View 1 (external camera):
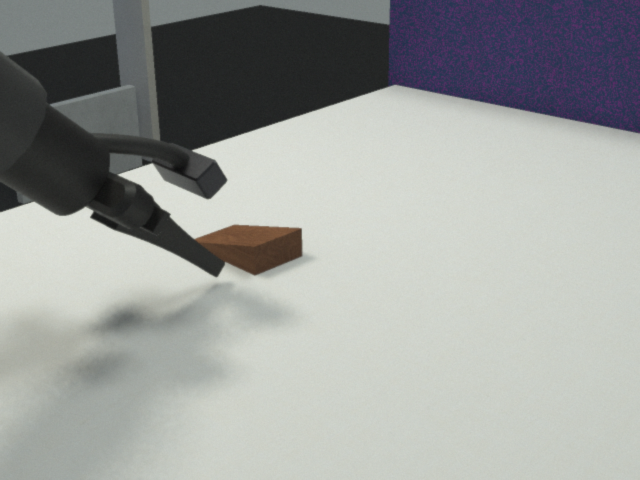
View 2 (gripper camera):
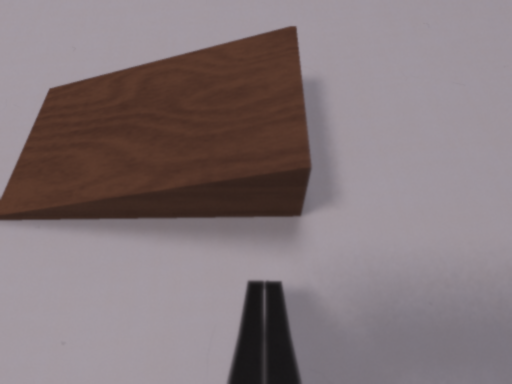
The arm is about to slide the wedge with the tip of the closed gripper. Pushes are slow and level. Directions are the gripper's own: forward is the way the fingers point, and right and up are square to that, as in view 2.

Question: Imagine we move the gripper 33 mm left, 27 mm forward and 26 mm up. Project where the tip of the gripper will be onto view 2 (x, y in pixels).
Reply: (153, 169)

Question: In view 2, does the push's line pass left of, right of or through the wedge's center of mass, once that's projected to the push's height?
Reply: Left of it

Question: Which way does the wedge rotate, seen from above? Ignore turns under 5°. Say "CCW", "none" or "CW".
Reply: CW
